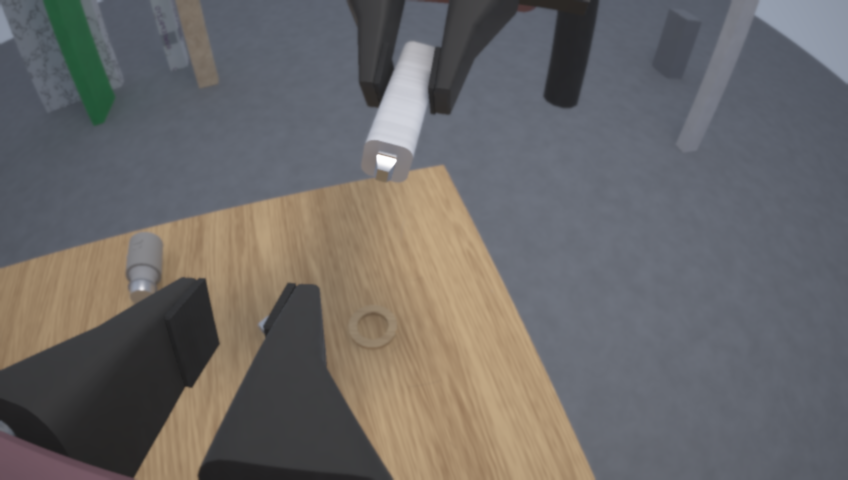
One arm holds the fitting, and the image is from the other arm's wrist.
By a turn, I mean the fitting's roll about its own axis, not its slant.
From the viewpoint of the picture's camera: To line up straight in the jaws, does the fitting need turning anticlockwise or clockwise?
anticlockwise

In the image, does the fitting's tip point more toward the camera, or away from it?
toward
